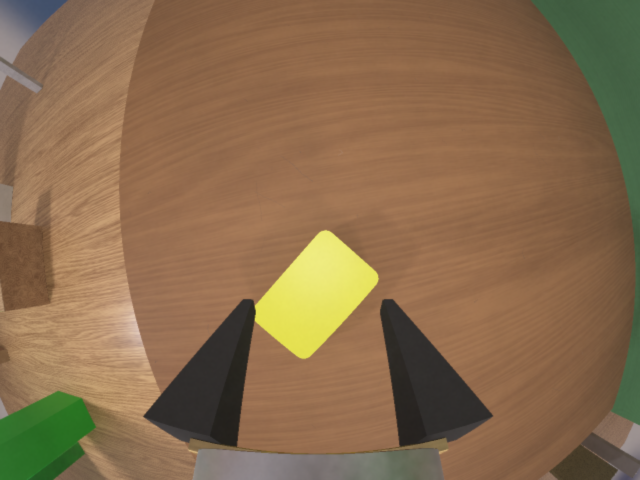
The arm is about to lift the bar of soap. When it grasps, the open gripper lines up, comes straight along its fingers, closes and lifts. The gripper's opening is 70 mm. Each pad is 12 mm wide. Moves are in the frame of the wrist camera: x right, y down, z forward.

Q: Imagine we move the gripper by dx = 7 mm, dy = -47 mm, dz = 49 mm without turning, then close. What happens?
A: It slips out of the fingers as they lift.

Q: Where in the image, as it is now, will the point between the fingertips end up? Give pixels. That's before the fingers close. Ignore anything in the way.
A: (328, 224)

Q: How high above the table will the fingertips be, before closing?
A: 19 mm

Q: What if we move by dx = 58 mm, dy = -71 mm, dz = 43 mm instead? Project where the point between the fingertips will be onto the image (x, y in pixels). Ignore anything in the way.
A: (397, 192)

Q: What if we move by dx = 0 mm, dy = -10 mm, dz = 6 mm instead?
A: (318, 287)

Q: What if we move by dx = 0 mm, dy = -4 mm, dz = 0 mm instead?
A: (317, 299)

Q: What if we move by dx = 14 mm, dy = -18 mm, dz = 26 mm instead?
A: (340, 267)

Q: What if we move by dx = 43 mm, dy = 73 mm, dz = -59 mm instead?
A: (411, 475)

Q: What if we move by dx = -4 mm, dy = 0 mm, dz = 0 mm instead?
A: (309, 306)

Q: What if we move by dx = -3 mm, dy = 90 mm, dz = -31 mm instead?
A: (313, 463)

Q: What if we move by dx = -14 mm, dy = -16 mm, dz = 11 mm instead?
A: (293, 274)
